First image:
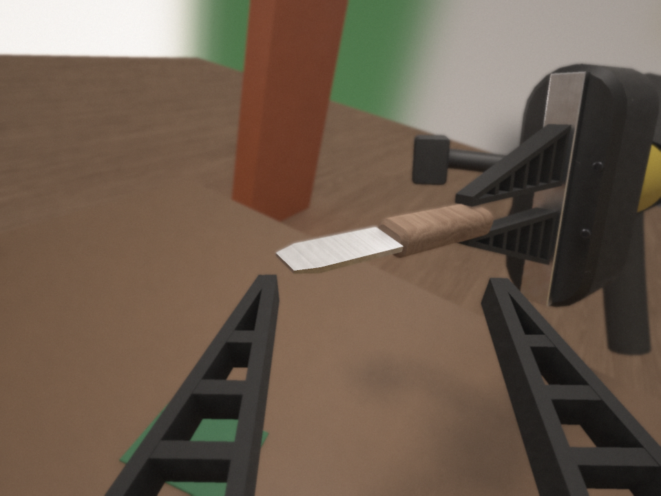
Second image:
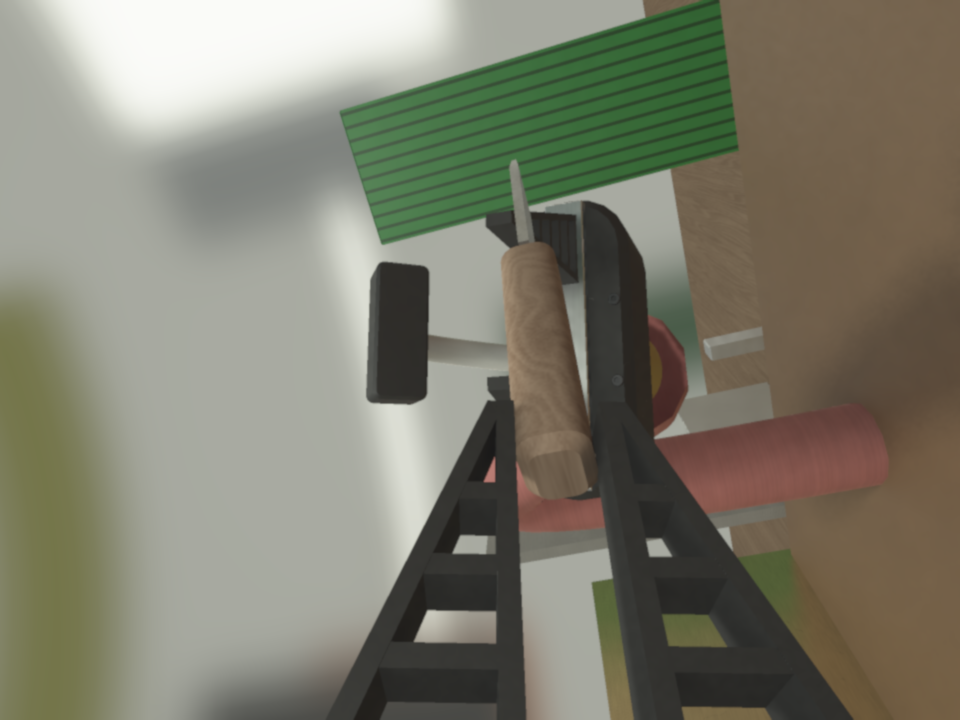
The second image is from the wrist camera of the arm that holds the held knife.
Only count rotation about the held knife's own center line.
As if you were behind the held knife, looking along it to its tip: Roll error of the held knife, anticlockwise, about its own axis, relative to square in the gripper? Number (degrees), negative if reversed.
15.9
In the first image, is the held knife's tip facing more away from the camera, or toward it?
toward
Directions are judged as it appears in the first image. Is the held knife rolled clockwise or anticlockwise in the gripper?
clockwise
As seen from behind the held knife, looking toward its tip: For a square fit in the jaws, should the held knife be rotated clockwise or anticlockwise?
clockwise
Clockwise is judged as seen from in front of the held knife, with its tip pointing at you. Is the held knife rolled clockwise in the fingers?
yes
